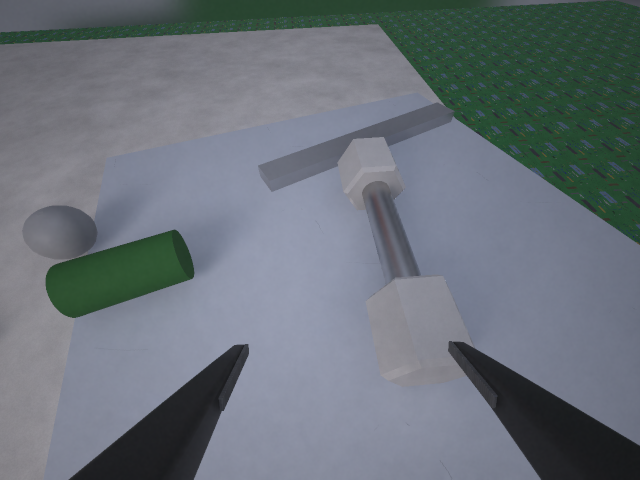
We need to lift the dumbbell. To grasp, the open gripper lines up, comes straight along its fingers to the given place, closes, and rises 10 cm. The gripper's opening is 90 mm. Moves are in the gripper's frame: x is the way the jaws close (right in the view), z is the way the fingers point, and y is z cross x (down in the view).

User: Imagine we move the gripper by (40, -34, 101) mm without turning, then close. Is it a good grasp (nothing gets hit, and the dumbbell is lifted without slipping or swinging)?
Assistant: Yes.

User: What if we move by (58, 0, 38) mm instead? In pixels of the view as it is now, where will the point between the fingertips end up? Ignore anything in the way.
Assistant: (440, 308)

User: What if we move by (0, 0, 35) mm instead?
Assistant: (342, 312)

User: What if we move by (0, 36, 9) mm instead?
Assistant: (346, 401)

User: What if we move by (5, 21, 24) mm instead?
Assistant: (353, 356)

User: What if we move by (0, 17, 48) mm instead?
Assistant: (341, 326)

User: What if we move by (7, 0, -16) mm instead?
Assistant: (368, 370)

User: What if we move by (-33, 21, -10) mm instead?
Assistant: (273, 405)

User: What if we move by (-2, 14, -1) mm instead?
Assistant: (344, 375)
